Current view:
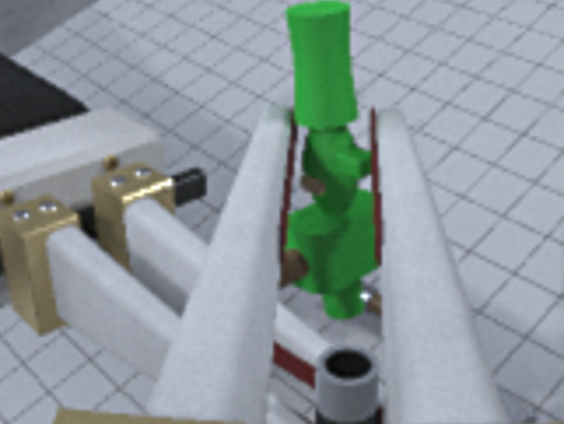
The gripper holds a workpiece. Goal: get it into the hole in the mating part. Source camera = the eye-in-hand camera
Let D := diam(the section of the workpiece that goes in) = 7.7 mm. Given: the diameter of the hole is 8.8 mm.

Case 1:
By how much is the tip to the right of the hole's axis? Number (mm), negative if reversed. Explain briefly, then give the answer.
Tip at (344, 310), hole at (348, 364)
Gap along the axis ≈ 11.1 mm
Pushed straight in, it lands at (342, 353)
Its miss has a component of 6.0 px to the left
Scale that way ≈ 5.08 px/mm
Offset = 6.0 / 5.08 = 1.2 mm
So: -1.2

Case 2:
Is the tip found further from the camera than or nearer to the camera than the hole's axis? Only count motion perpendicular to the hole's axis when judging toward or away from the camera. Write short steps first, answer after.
Tip at (344, 310), hole at (348, 364)
Gap along the axis ≈ 11.1 mm
Pushed straight in, it lands at (342, 353)
Its miss has a component of 10.8 px further from the camera
Scale that way ≈ 3.19 px/mm
Offset = 10.8 / 3.19 = 3.4 mm
So: Further

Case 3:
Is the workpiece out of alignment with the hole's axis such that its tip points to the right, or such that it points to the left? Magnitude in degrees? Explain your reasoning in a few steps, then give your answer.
Tip at (344, 310)
50 mm back along its center line: (322, 63)
If it were straight, that would be at (352, 73)
The difference has a component of 30.4 px to the left
At about 5.8 px/mm, that's 30.4 / 5.8 = 5.2 mm
Its rear end leans asin(5.2 / 50) = 6° that way, so its tip points to the right
So: 6° right

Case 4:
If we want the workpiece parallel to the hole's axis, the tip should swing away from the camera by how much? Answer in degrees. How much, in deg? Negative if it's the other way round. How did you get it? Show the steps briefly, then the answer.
If it were straight, the workpiece would be seen about 53° from end-on
It's seen about 59° from end-on
Its rear end leans 59 - 53 = 6° further from the camera, so its tip points nearer to the camera
So: 6
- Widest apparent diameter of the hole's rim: 45 px
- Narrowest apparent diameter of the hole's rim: 28 px
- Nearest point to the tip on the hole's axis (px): (349, 320)
